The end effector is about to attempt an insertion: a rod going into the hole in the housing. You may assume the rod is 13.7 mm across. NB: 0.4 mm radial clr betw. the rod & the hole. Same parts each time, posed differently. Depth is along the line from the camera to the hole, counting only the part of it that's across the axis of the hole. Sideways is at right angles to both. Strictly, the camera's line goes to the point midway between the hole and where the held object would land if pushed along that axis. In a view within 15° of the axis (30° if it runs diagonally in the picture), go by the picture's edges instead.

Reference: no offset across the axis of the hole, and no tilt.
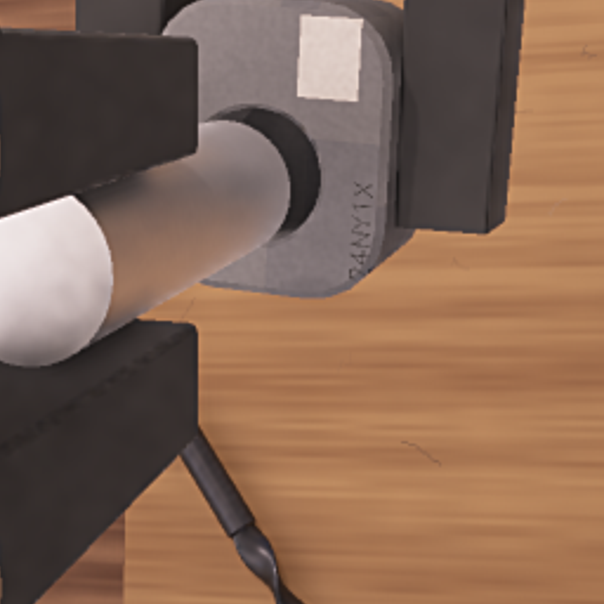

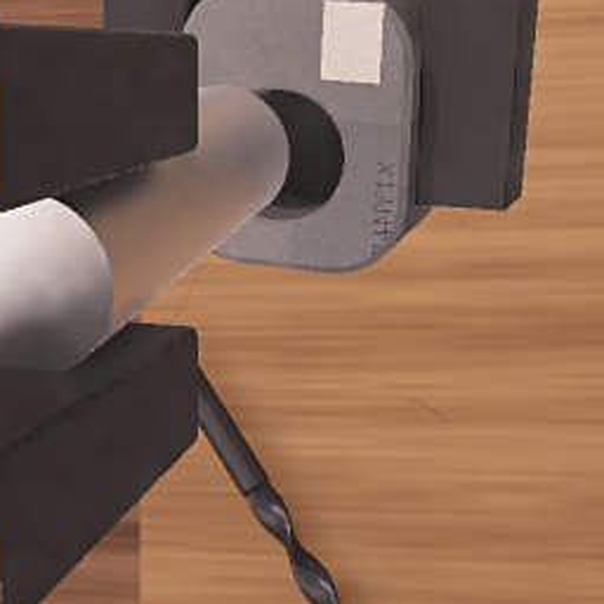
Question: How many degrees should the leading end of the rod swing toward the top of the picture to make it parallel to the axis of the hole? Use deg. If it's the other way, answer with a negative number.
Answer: -3.1

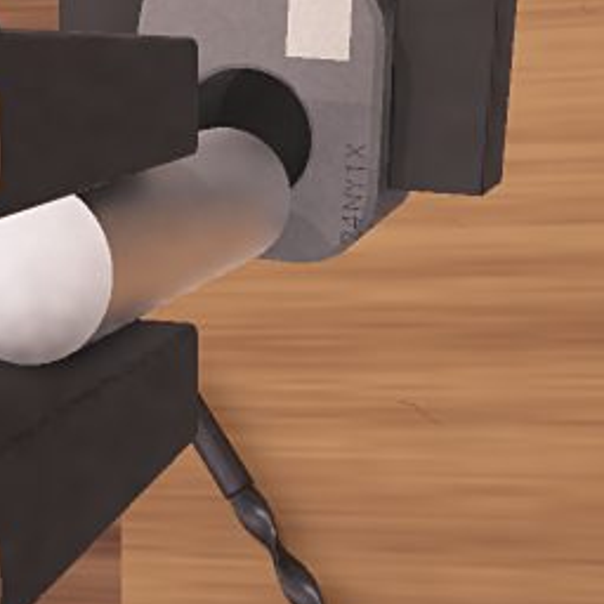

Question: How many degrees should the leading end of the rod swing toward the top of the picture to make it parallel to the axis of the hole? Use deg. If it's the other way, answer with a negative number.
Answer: +2.2

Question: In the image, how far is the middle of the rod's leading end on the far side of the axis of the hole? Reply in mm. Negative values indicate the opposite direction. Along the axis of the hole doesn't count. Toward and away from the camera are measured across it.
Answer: +2

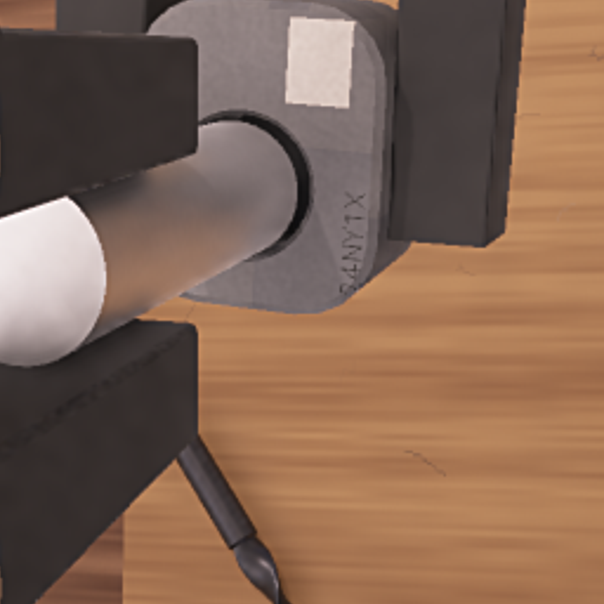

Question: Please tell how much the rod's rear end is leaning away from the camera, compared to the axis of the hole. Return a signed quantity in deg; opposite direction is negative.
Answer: +0.9

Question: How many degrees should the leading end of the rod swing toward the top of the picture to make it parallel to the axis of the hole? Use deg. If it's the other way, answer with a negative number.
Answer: +0.4

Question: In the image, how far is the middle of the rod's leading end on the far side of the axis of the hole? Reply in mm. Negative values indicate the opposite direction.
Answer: 0

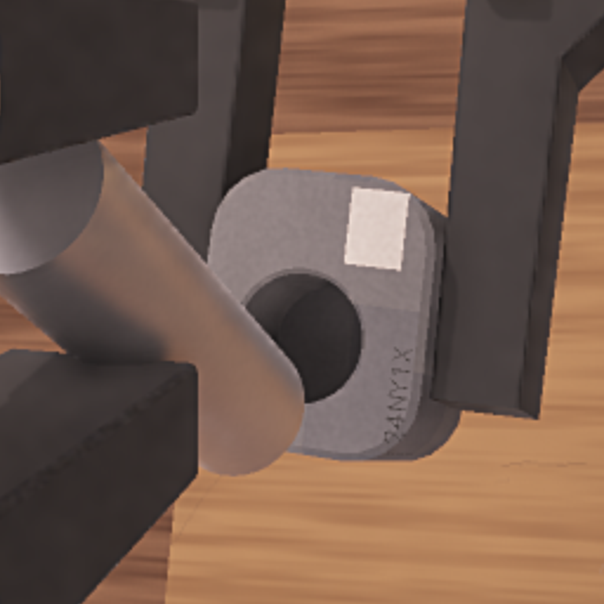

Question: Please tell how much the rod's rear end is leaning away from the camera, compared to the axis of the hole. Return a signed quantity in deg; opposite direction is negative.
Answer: +3.9

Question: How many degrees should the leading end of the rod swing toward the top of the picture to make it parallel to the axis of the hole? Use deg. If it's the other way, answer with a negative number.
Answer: +15.5

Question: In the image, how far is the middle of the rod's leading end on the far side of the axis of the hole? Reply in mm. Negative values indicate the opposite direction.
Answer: -2

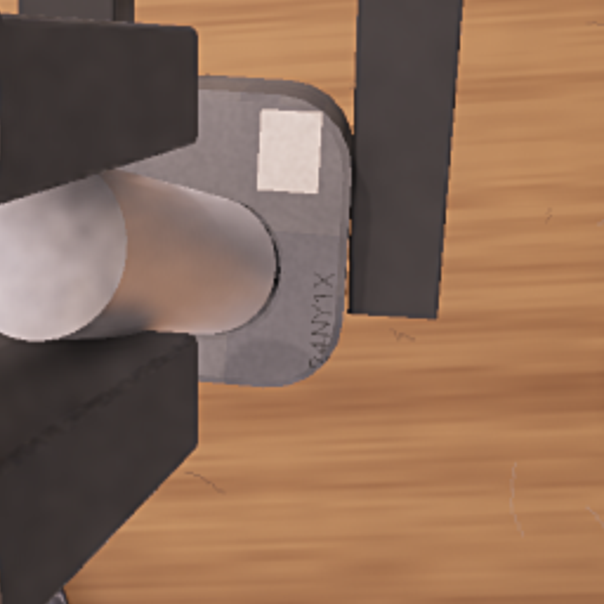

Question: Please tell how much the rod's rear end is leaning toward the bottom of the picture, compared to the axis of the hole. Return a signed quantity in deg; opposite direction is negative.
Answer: -10.7

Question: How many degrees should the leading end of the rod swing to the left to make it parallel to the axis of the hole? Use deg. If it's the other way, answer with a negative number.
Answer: +8.7

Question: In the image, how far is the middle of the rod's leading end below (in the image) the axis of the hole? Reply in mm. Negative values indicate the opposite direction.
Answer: -2

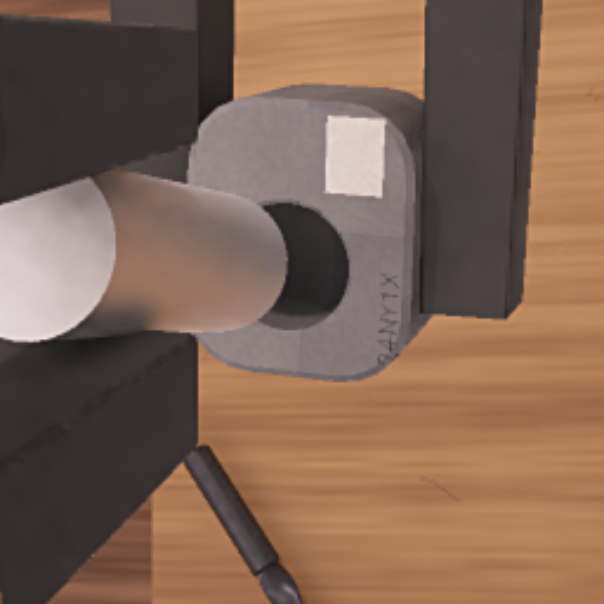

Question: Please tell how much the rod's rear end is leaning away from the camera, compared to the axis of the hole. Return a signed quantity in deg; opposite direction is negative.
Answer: -5.9

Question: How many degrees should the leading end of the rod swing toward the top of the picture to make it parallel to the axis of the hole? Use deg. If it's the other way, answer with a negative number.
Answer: +8.4
